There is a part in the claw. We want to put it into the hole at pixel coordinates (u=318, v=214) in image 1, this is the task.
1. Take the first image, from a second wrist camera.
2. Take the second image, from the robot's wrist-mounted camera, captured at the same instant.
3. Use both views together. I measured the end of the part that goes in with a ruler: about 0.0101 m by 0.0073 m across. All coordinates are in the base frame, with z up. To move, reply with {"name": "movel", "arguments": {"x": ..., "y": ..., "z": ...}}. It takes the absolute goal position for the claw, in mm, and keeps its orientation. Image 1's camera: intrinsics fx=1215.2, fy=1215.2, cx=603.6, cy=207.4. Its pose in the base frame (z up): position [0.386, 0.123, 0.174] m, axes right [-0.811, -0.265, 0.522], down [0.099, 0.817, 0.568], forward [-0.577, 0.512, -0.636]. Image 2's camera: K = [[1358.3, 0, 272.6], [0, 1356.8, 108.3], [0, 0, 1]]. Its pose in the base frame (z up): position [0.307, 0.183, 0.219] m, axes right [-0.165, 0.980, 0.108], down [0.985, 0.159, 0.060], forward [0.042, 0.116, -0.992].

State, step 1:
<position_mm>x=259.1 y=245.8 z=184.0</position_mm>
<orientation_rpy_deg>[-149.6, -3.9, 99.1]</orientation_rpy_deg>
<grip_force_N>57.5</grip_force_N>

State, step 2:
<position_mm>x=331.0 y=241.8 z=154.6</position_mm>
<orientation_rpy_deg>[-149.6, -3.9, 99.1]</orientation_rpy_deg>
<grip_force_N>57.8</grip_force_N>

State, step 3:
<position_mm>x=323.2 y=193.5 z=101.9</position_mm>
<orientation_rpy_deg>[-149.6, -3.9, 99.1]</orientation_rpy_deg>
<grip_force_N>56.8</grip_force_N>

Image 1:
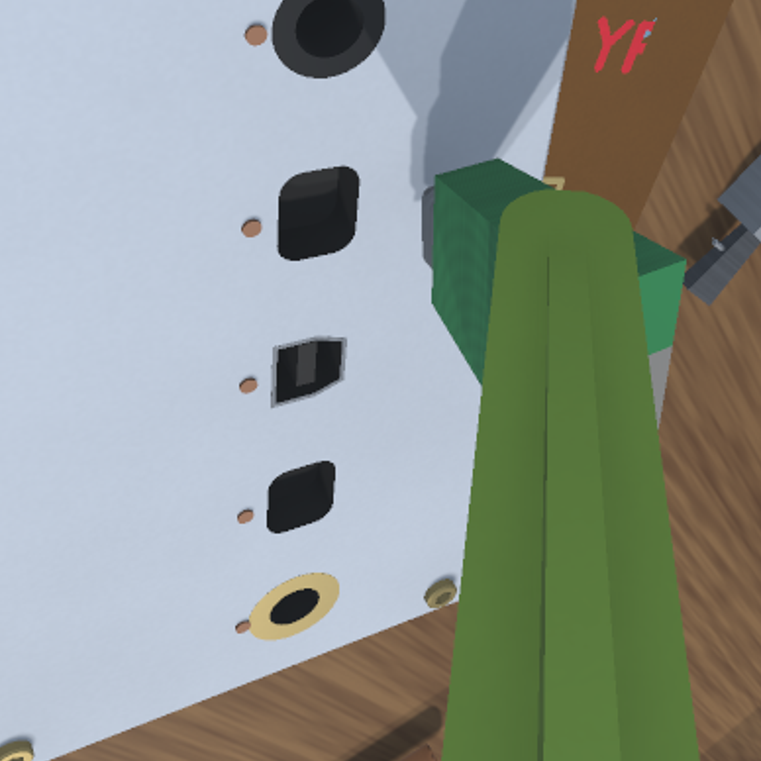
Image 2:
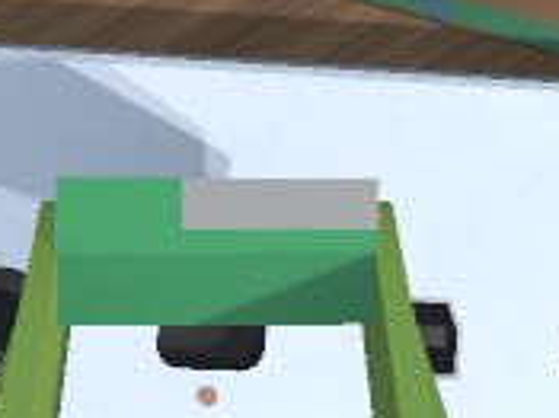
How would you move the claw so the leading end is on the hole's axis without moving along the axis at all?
{"name": "movel", "arguments": {"x": 335.5, "y": 195.2, "z": 101.9}}
